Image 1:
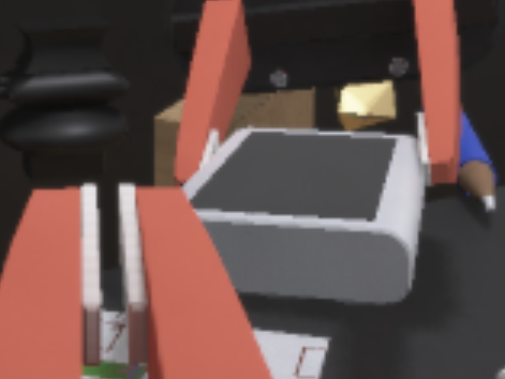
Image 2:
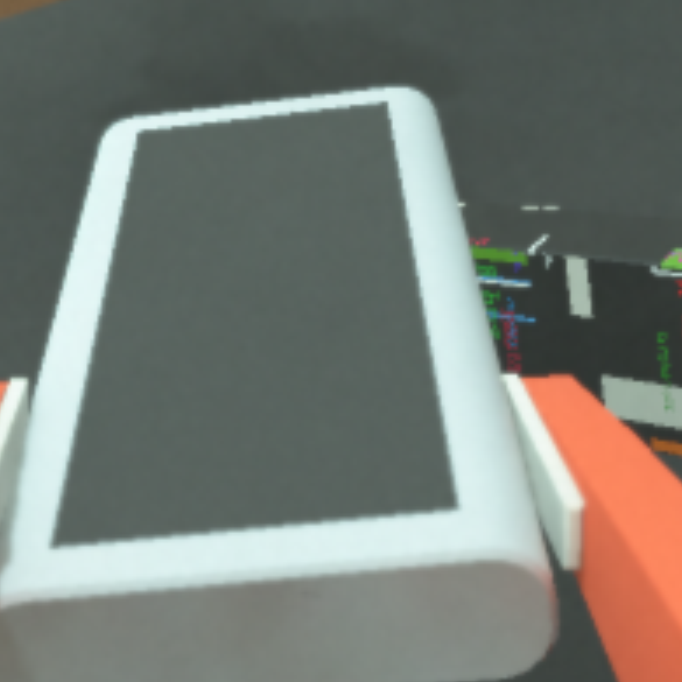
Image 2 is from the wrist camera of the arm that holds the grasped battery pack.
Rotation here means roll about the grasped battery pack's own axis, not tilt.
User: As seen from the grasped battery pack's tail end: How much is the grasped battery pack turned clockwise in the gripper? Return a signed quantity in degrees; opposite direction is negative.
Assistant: -7
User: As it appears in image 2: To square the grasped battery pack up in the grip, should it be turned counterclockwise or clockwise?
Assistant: clockwise
